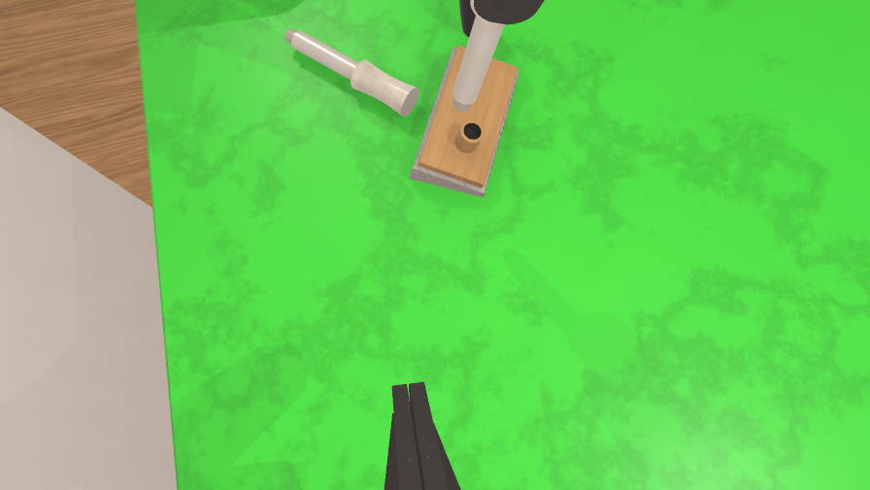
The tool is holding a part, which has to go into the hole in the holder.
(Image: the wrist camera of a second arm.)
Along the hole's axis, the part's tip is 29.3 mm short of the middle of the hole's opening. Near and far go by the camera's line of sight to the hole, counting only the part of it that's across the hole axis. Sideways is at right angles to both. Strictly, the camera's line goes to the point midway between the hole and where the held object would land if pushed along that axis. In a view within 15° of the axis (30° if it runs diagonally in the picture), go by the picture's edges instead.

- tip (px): (461, 104)
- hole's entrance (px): (472, 131)
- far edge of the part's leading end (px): (464, 98)
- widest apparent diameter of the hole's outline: 18 px
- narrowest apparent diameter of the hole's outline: 16 px
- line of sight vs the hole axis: 30 degrees
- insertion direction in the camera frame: [-0.17, 0.24, 0.96]
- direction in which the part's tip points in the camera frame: [-0.18, 0.41, 0.89]
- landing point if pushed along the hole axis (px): (447, 134)

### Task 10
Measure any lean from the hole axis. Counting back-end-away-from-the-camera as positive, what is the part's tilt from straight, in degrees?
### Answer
10 degrees

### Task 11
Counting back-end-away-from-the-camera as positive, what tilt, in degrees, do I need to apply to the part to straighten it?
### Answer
-10 degrees

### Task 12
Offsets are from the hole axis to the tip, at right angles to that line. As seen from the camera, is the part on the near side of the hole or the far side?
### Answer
near

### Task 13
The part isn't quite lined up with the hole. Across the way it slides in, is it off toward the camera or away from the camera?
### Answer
toward

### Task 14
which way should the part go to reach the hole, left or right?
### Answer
right

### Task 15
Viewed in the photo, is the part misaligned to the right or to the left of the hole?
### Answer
Left
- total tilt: 10 degrees
